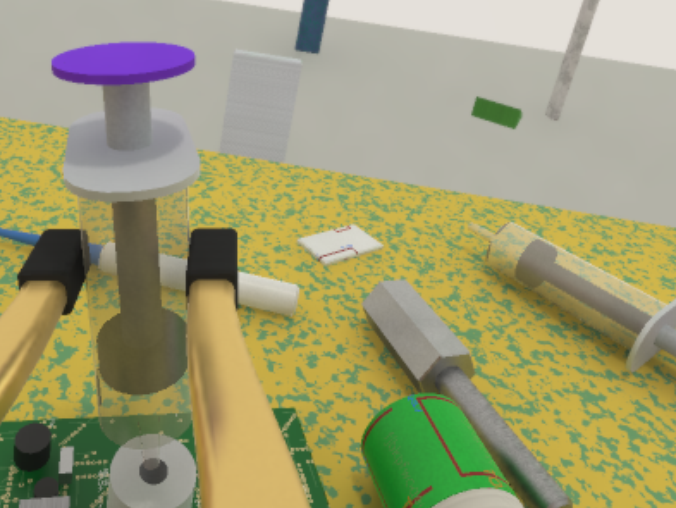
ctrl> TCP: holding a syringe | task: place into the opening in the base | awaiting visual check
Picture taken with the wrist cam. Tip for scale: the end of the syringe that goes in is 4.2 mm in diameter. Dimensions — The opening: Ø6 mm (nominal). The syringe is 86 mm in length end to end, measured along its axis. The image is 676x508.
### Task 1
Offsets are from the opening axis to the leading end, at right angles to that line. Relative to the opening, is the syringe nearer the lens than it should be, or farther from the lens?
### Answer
Farther
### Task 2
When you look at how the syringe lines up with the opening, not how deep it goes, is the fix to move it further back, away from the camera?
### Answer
No
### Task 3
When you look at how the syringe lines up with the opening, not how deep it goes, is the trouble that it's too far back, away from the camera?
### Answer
Yes
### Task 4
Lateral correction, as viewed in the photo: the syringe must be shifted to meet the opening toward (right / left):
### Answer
Right
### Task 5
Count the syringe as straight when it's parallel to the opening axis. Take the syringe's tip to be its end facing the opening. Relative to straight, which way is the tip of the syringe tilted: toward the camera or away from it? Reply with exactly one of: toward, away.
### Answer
toward
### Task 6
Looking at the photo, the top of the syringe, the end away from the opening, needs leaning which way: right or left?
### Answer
right
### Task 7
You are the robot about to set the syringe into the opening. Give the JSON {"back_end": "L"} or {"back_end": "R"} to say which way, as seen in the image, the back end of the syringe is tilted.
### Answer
{"back_end": "L"}
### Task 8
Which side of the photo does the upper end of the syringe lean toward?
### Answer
The left.
